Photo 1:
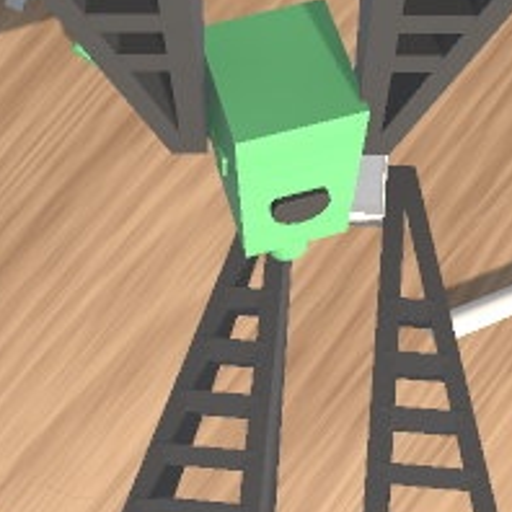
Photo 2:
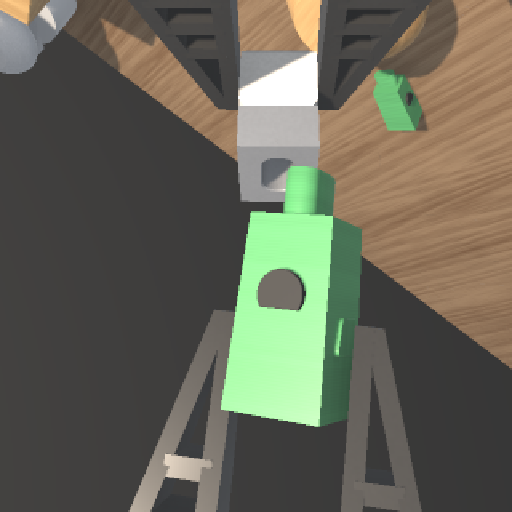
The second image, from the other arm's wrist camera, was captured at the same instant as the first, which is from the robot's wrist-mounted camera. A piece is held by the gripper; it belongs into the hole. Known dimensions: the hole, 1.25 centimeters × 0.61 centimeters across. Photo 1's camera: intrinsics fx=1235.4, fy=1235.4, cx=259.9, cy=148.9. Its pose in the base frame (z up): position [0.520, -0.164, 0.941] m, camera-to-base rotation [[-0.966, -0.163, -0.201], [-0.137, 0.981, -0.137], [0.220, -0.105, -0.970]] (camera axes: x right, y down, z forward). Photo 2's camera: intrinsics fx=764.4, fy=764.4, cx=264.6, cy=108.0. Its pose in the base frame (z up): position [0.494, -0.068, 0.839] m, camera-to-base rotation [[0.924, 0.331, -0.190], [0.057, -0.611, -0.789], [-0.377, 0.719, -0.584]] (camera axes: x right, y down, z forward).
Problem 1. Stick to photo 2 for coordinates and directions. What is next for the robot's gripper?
Tilt the piece's back end 6° right and 20° towards the camera, pivoting on its tip. Twist it 22° clockwise, as seen from its back end. Move the piece 6.3 mm left and 15.8 mm away from the camera. Then guide it straight in.
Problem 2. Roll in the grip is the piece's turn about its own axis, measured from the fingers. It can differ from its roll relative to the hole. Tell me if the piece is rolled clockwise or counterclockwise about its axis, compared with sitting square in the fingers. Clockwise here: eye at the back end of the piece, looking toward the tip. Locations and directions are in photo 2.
Counterclockwise
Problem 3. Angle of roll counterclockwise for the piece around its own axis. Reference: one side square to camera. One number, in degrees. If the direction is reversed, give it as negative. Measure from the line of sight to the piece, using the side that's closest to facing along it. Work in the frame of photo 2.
22
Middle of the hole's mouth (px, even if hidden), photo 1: (333, 132)
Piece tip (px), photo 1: (280, 224)
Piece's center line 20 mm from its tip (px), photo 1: (280, 152)
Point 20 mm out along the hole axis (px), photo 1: (321, 100)
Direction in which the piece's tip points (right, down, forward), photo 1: [0.01, 0.53, 0.85]
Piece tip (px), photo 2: (312, 173)
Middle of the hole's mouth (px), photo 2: (278, 175)
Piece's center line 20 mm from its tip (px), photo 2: (301, 291)
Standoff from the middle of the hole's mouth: 8.6 mm
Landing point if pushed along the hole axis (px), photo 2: (311, 131)
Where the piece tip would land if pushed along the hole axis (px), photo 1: (287, 233)
